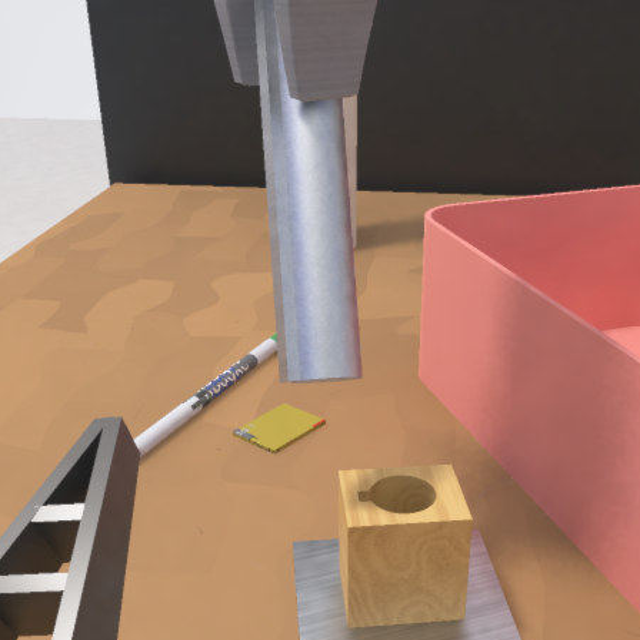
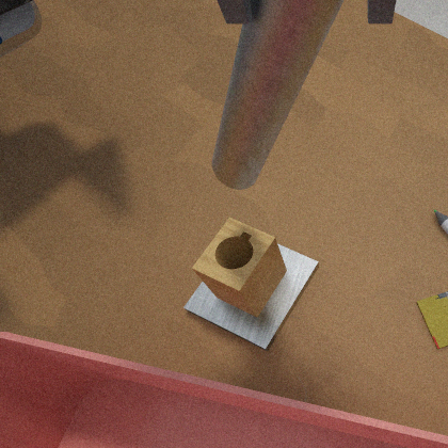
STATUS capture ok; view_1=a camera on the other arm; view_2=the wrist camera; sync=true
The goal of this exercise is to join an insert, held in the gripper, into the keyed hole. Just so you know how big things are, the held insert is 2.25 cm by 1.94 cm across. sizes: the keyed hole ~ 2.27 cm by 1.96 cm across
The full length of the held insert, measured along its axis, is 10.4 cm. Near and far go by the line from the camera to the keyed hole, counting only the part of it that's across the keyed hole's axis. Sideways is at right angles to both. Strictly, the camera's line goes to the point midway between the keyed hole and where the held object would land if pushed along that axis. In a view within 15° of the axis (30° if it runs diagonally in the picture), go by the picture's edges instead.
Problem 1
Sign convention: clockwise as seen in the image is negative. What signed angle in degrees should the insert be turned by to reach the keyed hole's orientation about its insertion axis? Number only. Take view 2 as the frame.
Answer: -27

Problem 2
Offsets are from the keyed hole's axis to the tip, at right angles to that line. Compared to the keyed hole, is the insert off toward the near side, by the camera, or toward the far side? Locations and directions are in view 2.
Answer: Toward the far side, 12.3 mm.

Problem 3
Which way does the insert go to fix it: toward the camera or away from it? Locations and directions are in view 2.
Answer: Toward the camera, 12.3 mm.

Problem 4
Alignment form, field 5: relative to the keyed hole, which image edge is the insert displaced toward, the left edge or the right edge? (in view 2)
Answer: Right edge

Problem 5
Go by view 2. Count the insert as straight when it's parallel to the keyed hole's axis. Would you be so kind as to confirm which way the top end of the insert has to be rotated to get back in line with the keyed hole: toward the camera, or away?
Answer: Away

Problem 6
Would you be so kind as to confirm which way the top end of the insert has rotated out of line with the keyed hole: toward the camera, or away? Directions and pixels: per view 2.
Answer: Toward

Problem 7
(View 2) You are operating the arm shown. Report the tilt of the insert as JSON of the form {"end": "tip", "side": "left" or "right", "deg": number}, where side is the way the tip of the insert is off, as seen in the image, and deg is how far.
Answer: {"end": "tip", "side": "left", "deg": 18}

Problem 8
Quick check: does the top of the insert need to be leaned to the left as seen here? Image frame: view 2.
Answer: Yes.
